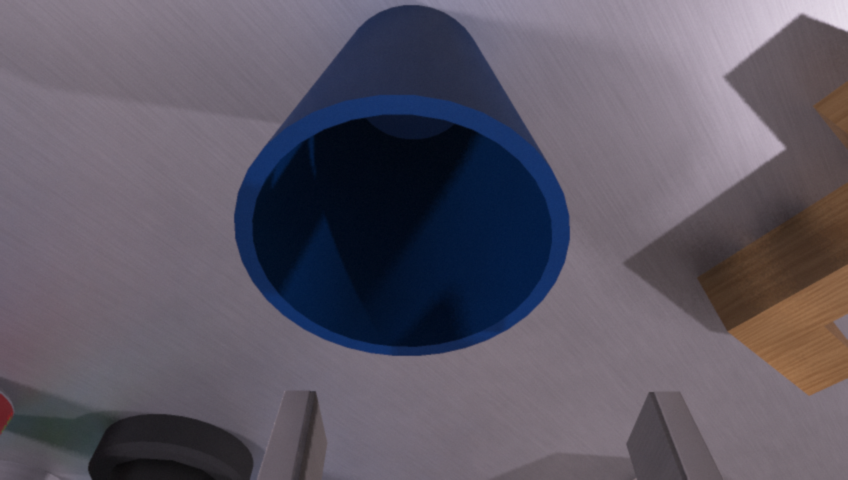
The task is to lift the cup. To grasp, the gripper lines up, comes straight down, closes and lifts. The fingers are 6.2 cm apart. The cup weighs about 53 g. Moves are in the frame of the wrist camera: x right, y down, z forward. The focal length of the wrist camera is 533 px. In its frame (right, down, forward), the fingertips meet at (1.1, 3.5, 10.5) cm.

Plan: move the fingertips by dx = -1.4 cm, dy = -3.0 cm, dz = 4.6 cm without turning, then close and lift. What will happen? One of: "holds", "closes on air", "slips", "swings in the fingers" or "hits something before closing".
slips

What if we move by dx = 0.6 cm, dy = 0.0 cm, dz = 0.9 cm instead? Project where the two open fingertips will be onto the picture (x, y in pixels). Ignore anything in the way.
(358, 404) and (648, 404)

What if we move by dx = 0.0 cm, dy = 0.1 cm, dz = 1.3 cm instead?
(333, 403) and (612, 404)

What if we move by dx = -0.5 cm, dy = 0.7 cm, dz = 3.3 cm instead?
(327, 403) and (566, 404)

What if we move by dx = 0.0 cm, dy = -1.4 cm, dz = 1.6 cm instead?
(335, 333) and (607, 333)

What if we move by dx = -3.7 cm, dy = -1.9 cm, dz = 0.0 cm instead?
(134, 322) and (447, 323)

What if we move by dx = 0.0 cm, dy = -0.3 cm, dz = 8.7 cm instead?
(368, 330) and (540, 330)

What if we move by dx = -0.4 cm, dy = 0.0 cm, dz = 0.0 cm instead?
(302, 417) and (617, 418)
